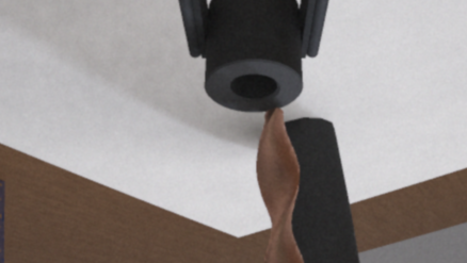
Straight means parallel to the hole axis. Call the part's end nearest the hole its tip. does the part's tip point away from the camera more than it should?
no

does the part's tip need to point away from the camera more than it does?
yes

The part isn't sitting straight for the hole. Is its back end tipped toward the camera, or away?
Away

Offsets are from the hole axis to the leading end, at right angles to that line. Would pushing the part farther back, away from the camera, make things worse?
Yes

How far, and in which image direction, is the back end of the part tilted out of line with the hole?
3° to the right

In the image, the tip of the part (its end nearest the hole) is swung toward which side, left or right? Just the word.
left

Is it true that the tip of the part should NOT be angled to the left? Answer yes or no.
yes

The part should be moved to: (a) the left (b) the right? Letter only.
a
